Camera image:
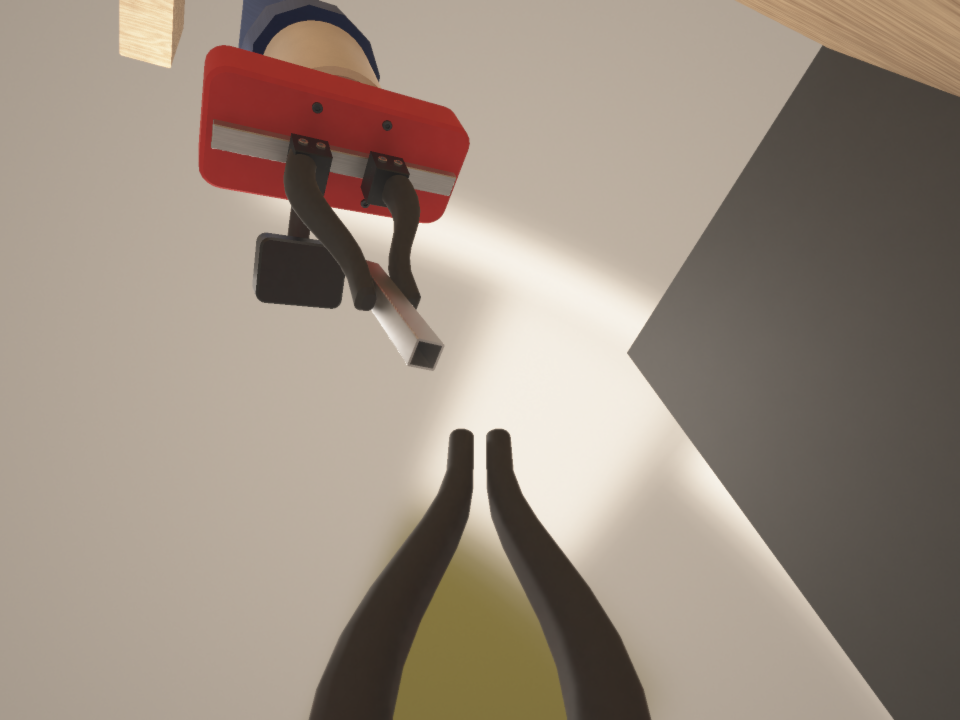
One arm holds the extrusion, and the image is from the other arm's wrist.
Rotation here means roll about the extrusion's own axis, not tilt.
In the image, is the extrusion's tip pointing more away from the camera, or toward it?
toward
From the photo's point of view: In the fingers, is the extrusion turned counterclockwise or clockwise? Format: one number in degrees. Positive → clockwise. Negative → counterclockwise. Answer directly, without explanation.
9
